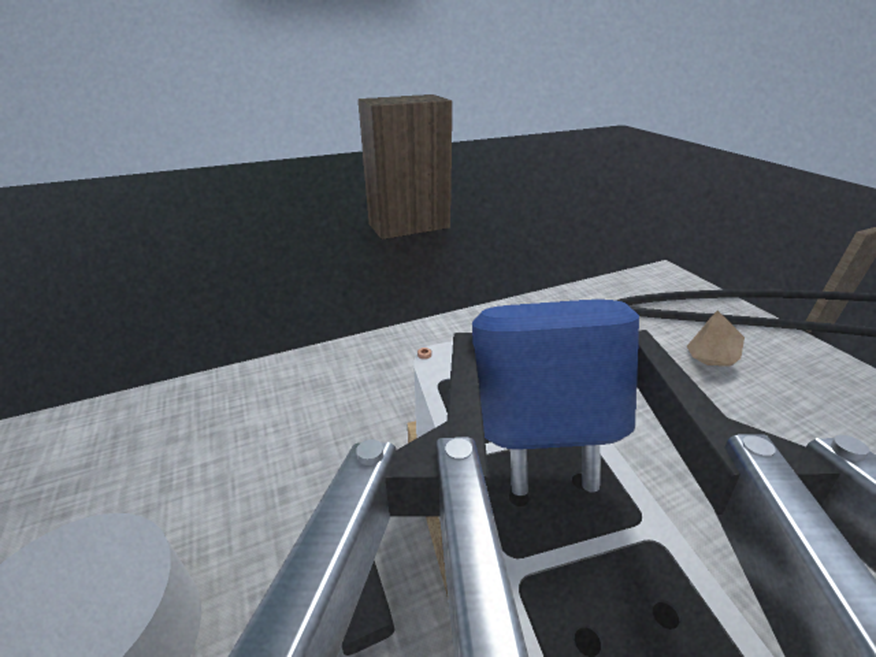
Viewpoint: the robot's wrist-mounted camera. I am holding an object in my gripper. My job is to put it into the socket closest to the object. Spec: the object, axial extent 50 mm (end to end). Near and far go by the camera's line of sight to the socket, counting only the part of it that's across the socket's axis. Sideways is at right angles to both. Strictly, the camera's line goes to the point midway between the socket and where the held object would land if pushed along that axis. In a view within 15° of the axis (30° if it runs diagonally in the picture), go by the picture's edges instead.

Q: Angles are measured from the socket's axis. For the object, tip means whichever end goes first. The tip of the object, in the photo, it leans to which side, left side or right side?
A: right
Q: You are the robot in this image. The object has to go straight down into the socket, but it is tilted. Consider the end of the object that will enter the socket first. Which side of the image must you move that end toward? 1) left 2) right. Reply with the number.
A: 1
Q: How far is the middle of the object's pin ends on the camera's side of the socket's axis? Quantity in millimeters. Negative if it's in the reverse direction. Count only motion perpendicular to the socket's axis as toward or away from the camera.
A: 1.3
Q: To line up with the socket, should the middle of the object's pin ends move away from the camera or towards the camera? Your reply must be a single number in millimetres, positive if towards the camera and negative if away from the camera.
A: -1.3
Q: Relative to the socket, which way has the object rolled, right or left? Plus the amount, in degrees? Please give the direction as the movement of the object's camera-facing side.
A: 16° left
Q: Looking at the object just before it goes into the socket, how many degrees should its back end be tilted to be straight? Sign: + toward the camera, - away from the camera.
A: +18°
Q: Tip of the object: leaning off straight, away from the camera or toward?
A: Toward
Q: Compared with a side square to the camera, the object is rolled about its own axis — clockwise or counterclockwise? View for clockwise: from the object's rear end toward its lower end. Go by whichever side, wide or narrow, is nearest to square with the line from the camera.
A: Counterclockwise
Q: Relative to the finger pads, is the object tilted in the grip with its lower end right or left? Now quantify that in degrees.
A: 3° right
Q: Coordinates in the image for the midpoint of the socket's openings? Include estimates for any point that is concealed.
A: (551, 488)
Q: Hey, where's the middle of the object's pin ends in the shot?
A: (555, 490)
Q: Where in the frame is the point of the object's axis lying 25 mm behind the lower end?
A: (554, 404)
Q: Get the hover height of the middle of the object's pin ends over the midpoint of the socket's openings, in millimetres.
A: 1.5
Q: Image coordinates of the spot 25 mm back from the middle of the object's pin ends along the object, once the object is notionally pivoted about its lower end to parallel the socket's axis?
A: (571, 425)
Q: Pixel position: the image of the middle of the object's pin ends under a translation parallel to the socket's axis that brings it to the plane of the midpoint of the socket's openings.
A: (554, 493)
